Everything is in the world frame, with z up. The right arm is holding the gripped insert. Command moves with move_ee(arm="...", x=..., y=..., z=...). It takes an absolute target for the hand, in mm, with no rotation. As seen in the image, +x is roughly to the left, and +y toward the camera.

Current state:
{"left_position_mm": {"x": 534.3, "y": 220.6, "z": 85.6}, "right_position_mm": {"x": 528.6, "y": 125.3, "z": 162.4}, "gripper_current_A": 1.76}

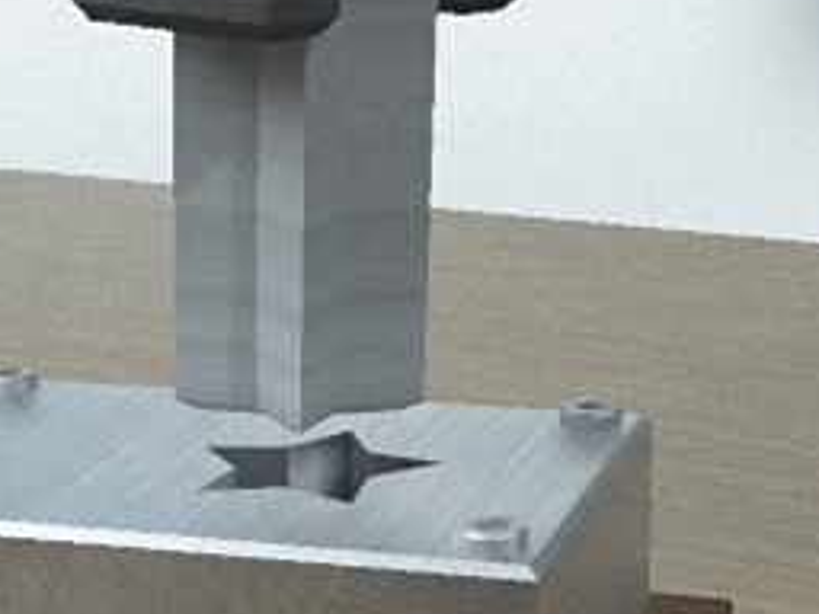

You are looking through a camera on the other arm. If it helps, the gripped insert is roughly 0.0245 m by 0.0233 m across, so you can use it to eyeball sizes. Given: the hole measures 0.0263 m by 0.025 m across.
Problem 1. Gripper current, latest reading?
1.76 A
